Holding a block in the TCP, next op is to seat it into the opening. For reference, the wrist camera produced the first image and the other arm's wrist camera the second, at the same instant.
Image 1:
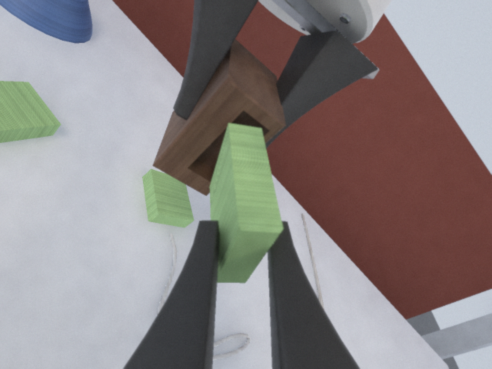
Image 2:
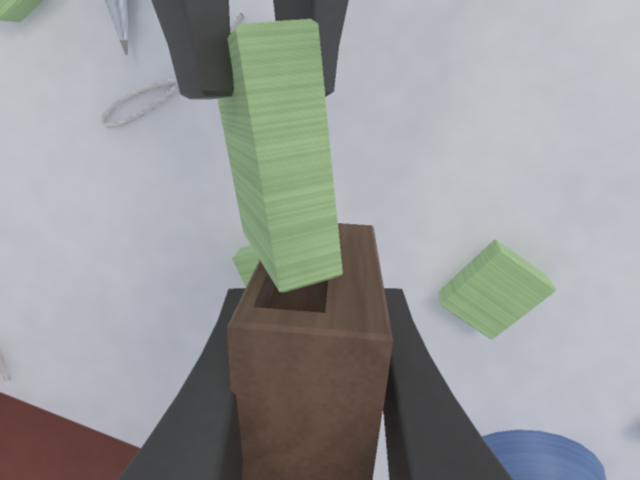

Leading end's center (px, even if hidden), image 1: x=233, y=158
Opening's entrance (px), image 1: x=226, y=150
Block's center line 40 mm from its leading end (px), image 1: x=241, y=237
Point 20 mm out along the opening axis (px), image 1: x=223, y=180
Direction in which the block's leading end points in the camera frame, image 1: [-0.09, -0.75, 0.66]
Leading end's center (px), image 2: x=285, y=252
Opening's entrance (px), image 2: x=300, y=263
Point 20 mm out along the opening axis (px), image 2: x=302, y=188
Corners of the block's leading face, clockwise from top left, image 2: x=247, y=235, x=286, y=225, x=337, y=277, x=283, y=292
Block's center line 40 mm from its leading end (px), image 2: x=259, y=85
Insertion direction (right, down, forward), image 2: [-0.04, 0.92, 0.38]
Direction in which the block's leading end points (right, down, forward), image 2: [0.11, 0.93, 0.35]
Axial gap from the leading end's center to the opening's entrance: 2.8 mm
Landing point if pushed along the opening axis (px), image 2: x=285, y=262
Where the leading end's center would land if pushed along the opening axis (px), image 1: x=233, y=155
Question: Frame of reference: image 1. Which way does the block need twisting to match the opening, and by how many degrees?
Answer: Clockwise, 26°
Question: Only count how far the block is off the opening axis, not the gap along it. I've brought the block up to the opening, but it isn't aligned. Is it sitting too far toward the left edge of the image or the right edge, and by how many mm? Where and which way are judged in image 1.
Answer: The right edge, 3.3 mm
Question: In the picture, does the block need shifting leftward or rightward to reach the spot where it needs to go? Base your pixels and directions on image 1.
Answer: It needs shifting leftward.
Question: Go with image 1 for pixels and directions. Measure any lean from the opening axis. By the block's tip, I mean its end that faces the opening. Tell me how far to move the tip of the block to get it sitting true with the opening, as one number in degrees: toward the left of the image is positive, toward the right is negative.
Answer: -6°
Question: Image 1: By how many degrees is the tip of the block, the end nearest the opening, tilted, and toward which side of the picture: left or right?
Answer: 6° to the left
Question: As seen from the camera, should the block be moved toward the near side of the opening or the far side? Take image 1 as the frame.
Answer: near
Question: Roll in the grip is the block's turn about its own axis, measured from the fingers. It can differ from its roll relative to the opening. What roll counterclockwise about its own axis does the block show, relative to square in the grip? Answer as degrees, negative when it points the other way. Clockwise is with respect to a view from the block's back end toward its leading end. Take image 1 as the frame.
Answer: -15
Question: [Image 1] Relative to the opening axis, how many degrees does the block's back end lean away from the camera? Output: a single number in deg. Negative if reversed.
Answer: +6
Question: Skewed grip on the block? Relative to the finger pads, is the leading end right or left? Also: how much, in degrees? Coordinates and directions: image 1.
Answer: Left, 6°
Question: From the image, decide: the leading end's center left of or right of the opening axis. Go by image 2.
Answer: Left
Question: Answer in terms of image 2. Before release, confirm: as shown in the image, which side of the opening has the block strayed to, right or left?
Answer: Left
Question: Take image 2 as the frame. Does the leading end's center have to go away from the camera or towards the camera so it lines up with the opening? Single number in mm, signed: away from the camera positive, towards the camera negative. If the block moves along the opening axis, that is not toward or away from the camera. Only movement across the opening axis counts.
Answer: -0.5
